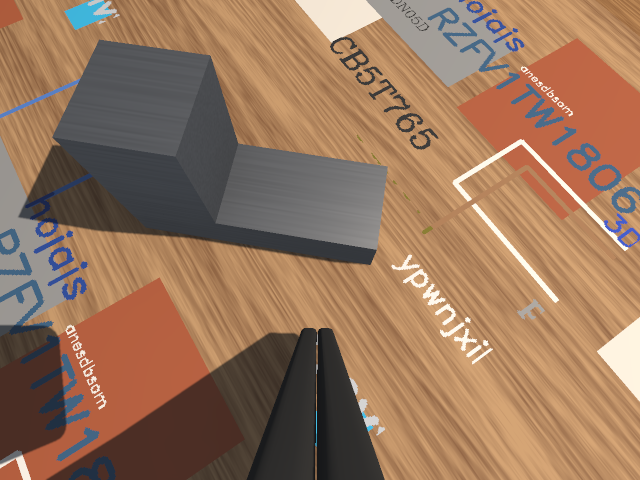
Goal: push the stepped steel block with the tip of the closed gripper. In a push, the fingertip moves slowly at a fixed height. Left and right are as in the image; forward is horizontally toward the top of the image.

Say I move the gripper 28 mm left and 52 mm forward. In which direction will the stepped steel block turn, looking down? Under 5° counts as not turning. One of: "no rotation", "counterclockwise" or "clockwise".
counterclockwise

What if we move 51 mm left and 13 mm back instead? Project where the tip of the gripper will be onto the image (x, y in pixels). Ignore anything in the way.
[118, 394]

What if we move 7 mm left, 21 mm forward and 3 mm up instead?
[291, 266]

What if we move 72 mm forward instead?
[317, 121]

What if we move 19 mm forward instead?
[317, 277]
